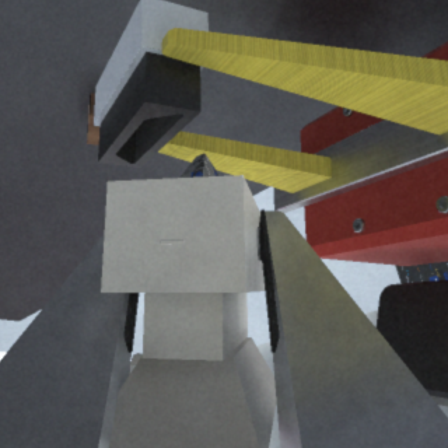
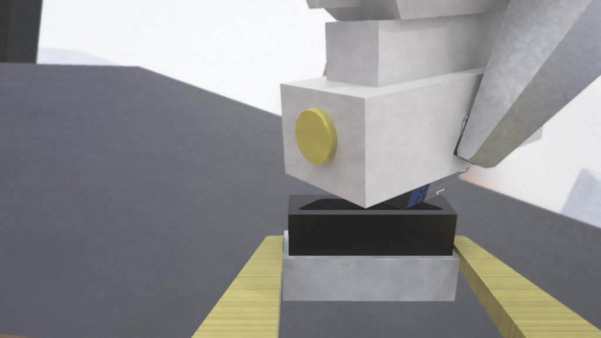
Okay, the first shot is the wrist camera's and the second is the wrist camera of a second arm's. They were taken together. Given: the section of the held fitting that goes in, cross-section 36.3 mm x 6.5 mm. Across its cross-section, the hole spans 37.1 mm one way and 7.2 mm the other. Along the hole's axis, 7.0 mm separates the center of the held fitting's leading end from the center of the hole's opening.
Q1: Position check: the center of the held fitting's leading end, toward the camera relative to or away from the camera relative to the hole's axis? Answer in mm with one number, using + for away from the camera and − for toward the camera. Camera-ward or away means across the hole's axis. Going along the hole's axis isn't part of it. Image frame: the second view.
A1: -10.2
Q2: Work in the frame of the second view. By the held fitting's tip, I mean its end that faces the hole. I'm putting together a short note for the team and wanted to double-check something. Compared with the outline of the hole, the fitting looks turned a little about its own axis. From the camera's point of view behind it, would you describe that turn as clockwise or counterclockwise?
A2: Counterclockwise
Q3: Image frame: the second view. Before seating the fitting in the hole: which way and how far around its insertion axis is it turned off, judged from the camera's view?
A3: counterclockwise 36°
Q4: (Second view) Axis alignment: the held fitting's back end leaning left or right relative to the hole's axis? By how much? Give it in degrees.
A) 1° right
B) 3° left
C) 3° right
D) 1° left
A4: B
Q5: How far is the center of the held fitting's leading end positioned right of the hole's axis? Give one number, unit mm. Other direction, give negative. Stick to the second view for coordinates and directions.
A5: 12.2
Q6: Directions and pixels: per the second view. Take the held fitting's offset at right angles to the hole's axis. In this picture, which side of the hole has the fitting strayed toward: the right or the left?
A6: It has strayed toward the right.
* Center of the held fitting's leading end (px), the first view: (205, 162)
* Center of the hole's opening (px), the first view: (142, 140)
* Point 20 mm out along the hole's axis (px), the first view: (140, 220)
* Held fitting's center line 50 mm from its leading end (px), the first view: (205, 393)
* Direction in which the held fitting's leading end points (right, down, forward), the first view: [0.00, -0.96, 0.26]
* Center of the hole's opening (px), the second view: (369, 204)
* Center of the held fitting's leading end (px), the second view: (420, 198)
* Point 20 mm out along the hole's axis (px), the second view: (373, 130)
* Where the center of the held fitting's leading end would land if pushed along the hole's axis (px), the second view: (417, 226)
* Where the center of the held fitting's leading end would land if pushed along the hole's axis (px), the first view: (204, 134)
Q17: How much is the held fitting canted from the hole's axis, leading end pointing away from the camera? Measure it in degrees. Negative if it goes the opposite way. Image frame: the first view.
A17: -3
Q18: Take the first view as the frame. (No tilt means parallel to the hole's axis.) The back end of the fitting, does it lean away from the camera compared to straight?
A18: Yes
